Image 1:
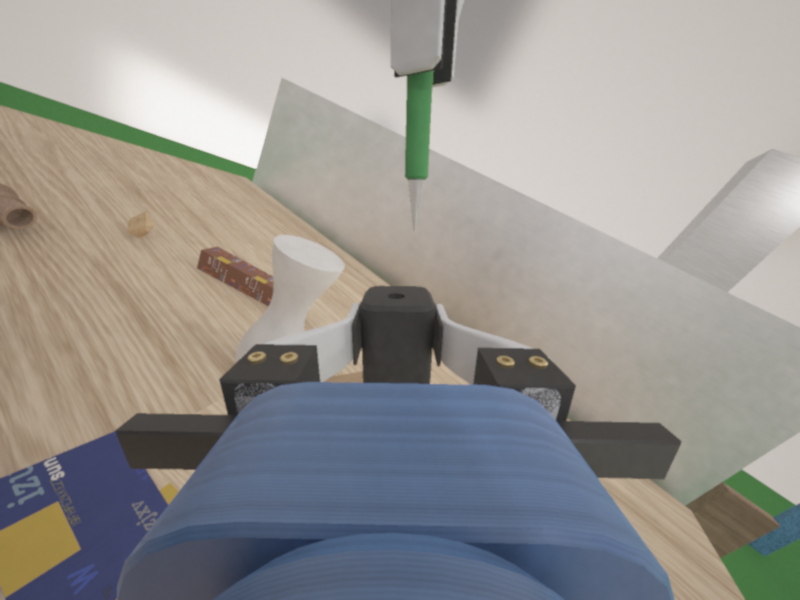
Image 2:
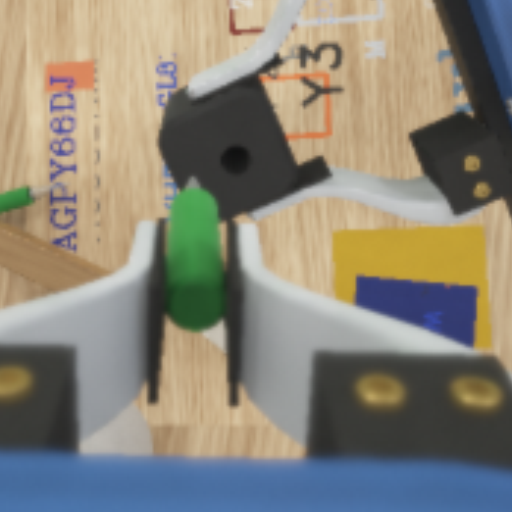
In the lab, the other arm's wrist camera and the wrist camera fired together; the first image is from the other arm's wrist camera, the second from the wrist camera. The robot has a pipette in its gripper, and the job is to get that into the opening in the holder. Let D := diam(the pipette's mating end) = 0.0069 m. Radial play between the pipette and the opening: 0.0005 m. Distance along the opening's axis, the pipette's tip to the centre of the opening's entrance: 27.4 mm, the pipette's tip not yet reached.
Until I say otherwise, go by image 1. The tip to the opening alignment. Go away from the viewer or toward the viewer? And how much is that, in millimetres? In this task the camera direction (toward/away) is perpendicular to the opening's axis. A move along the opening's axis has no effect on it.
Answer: toward, 9 mm
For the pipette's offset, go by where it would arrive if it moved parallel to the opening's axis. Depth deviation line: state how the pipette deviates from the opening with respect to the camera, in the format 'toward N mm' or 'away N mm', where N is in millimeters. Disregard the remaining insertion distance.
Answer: away 9 mm
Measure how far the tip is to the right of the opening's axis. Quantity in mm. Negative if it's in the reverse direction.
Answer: 7
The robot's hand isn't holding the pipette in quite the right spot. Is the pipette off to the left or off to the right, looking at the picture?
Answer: It's off to the right.
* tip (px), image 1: [414, 230]
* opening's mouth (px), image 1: [395, 296]
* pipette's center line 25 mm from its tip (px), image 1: [416, 166]
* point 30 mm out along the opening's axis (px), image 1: [396, 225]
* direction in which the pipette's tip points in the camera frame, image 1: [-0.01, 0.94, 0.35]
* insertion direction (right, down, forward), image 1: [-0.01, 0.94, 0.33]
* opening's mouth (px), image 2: [236, 160]
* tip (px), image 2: [192, 179]
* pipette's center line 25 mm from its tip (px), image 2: [193, 217]
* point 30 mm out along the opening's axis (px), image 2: [241, 197]
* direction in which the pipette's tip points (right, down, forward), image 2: [0.00, -0.33, 0.94]
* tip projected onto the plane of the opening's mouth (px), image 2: [194, 147]
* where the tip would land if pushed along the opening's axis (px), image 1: [412, 290]
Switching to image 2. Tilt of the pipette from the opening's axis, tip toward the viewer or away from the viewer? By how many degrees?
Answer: 0°
